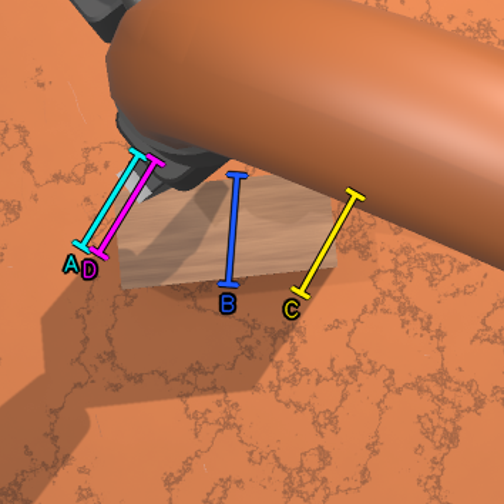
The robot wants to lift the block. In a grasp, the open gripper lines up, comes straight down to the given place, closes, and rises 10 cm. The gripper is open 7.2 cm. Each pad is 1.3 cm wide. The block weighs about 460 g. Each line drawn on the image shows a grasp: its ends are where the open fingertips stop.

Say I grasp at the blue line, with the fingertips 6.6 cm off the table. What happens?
It's held firmly, and lifts cleanly.
